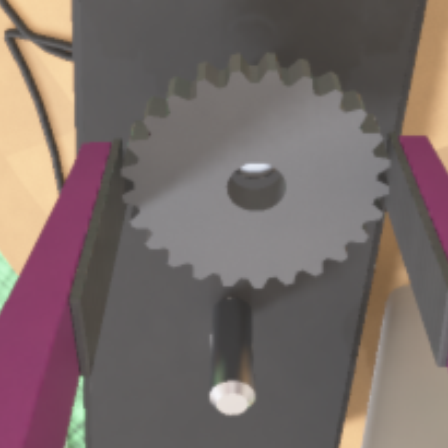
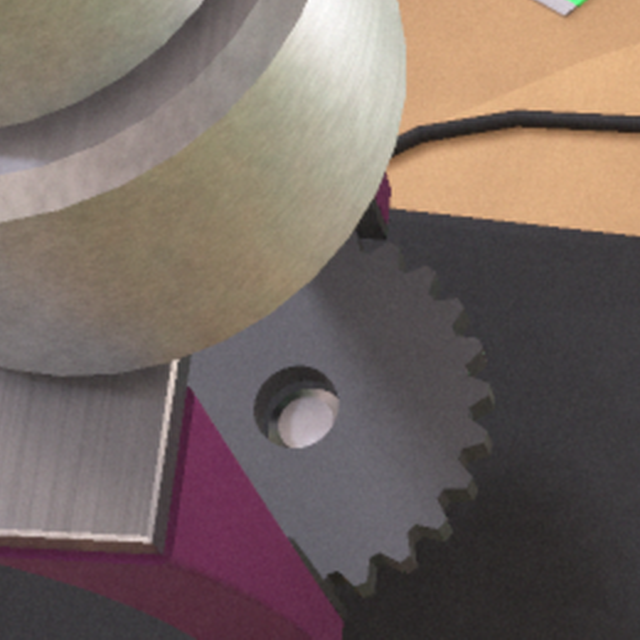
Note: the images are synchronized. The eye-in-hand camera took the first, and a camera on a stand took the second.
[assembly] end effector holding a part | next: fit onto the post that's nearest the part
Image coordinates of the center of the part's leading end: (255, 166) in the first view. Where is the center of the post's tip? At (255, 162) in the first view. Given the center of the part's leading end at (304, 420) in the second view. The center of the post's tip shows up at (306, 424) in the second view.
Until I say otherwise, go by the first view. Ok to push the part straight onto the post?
Yes. It's lined up and straight, so slide it straight on.
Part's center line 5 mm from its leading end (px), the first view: (256, 181)
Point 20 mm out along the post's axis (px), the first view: (259, 228)
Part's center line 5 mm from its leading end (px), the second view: (298, 410)
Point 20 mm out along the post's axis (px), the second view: (280, 382)
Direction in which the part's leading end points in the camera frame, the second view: [0.09, 0.42, 0.90]
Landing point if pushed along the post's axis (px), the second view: (306, 423)
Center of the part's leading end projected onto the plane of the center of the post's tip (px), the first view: (255, 162)
